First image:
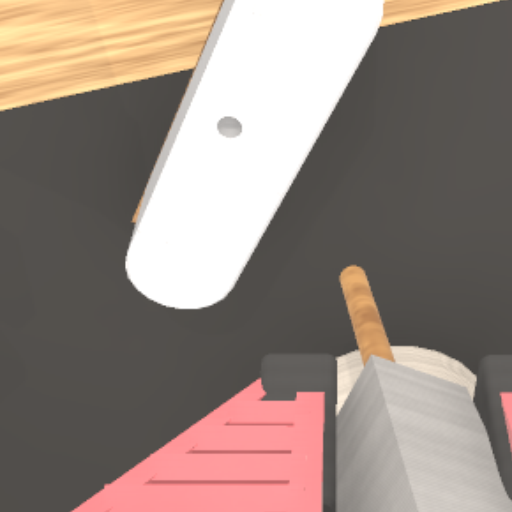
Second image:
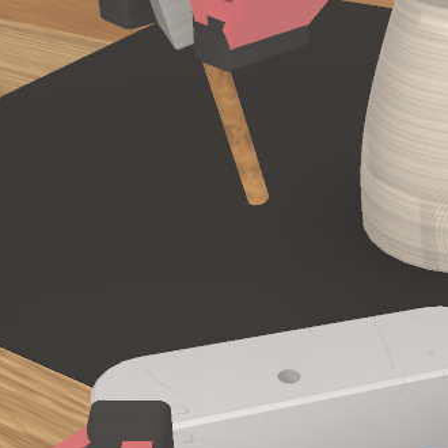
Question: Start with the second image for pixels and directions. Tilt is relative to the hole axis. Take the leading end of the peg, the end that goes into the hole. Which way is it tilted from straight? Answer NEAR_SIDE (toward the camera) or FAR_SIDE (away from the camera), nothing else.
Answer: FAR_SIDE
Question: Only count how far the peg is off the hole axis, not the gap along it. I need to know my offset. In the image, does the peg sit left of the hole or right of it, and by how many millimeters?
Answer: Left of it, 7 mm
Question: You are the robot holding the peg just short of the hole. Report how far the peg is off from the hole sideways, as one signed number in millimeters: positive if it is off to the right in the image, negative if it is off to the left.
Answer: -7 mm
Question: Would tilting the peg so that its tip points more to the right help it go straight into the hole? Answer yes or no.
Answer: no
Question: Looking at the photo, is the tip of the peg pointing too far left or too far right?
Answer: It's pointing too far right.
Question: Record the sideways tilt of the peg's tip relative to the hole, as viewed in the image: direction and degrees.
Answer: Right, 16.2°
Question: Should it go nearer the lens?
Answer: Yes
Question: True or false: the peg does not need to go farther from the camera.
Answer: True
